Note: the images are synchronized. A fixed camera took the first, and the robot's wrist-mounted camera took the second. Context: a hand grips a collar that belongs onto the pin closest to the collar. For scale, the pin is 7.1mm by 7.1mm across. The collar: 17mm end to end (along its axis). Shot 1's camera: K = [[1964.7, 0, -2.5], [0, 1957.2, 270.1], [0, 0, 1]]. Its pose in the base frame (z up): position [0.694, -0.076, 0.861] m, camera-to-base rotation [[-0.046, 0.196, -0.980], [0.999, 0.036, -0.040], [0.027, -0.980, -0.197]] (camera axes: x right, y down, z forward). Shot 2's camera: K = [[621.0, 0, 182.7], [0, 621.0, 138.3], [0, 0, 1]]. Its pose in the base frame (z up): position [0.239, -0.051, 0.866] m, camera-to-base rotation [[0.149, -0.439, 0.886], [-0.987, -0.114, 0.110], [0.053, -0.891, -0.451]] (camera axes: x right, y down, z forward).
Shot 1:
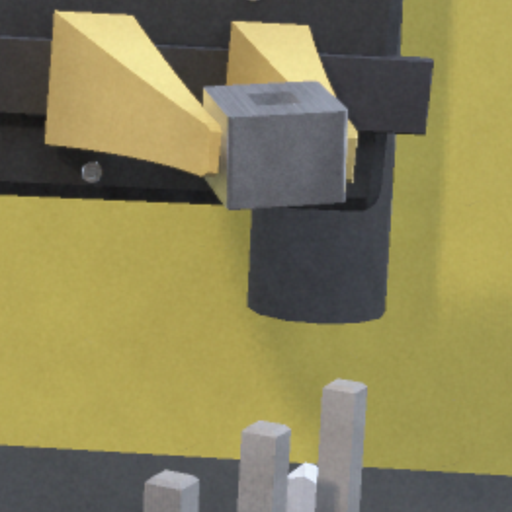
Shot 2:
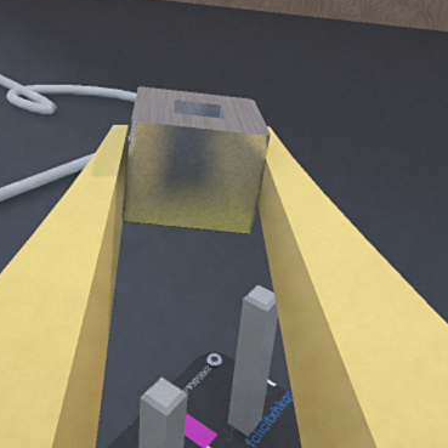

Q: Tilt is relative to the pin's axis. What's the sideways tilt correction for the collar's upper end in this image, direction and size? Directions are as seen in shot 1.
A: Right, 2°

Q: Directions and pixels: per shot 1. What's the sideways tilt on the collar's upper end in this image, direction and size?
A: Left, 2°

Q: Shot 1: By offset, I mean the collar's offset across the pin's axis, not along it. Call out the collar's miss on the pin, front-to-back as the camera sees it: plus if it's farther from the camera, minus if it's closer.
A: -2.9 mm

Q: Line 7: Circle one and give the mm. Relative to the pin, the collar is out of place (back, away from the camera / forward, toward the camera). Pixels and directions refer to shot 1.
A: Forward, toward the camera, 2.9 mm

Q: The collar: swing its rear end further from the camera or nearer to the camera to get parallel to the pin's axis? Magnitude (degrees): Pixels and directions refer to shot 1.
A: 9° further

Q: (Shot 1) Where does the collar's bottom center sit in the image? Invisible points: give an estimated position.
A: (272, 189)

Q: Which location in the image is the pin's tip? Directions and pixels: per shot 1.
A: (266, 425)

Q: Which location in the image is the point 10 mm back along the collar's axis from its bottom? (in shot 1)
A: (273, 137)

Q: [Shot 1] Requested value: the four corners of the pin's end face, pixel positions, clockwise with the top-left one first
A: (248, 426), (259, 420), (284, 424), (273, 430)

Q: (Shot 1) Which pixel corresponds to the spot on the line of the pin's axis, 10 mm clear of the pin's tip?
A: (269, 374)

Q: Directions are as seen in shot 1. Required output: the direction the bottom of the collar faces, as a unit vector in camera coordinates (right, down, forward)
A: [0.03, 0.94, 0.34]

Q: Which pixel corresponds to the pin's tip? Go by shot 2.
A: (164, 392)

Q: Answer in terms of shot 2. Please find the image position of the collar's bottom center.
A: (186, 201)

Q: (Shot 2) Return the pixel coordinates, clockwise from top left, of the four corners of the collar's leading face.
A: (129, 172), (239, 183), (253, 235), (121, 222)

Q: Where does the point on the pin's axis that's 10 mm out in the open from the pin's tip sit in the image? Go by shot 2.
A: (166, 358)

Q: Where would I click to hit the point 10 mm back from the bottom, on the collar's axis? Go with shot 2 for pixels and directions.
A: (193, 149)

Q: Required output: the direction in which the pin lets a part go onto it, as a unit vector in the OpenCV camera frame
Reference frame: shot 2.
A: [-0.05, 0.89, 0.45]

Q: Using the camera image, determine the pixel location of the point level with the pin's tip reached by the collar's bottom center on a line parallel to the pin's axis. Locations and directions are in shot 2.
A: (174, 383)

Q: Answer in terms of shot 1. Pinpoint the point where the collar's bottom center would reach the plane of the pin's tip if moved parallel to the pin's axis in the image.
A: (258, 429)
